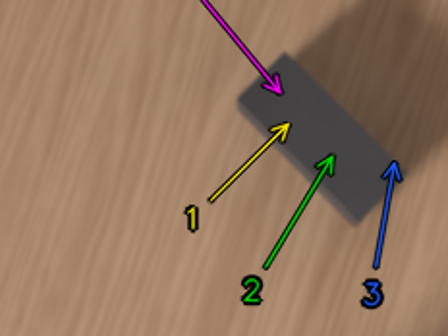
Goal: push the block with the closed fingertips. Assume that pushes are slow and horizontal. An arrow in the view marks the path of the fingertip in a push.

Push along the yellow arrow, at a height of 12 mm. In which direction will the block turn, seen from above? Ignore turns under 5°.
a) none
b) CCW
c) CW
c
